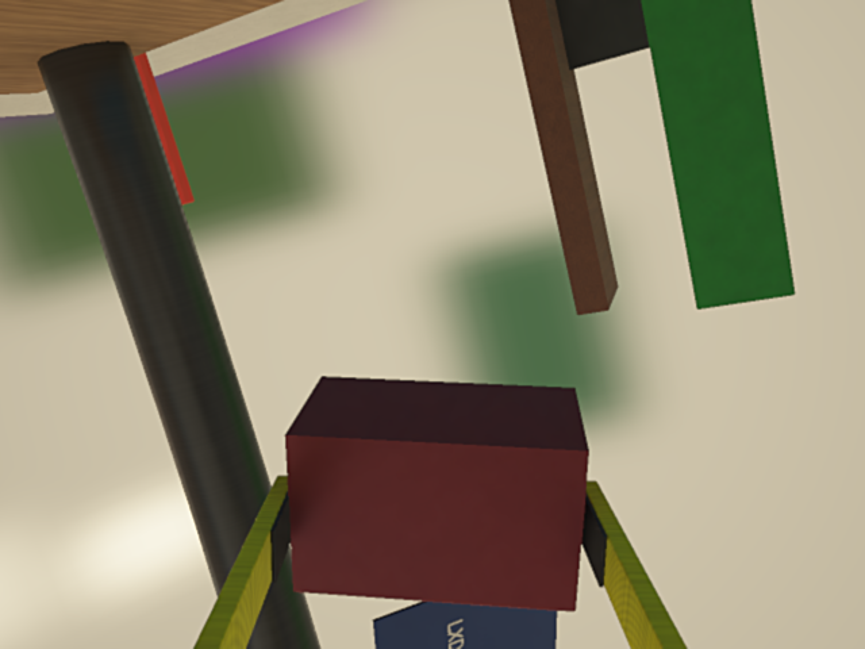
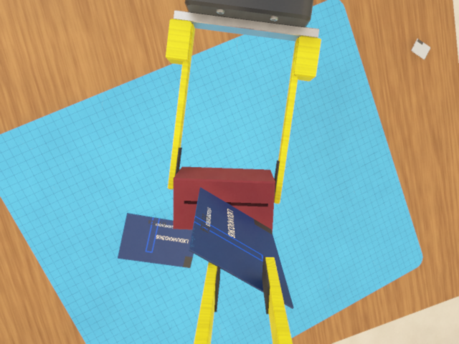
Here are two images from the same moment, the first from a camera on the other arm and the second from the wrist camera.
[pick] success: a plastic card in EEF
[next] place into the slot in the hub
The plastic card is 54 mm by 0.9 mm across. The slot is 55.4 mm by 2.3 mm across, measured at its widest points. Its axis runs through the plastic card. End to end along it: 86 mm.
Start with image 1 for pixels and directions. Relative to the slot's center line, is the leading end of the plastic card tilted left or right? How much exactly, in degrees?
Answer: 3 deg left
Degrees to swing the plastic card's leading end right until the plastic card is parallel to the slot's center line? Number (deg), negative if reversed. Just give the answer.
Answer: 3
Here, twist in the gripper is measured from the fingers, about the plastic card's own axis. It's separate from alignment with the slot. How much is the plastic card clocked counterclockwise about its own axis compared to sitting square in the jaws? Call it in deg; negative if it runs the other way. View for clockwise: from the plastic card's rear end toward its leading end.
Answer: -31
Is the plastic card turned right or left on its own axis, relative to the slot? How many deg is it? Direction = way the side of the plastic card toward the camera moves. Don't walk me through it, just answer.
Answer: 31 deg right
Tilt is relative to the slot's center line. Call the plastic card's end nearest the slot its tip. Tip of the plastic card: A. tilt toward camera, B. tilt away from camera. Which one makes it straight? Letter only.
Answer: B
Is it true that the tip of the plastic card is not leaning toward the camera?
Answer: No
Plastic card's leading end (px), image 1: [470, 583]
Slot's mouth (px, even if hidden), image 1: [444, 564]
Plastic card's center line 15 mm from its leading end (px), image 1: [471, 628]
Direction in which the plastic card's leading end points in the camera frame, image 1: [-0.04, -0.93, -0.38]
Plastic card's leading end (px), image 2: [236, 208]
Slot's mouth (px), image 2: [225, 203]
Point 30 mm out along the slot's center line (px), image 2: [224, 217]
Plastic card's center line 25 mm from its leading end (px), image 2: [237, 224]
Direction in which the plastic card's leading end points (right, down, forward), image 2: [-0.02, -0.27, 0.96]
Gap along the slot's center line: 6.3 mm
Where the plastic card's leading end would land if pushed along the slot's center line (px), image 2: [236, 206]
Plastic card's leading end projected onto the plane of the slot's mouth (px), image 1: [471, 563]
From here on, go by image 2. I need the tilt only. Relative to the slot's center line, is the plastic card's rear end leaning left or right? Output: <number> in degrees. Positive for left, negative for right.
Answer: -3
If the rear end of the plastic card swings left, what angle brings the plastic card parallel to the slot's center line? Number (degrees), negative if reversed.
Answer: 3
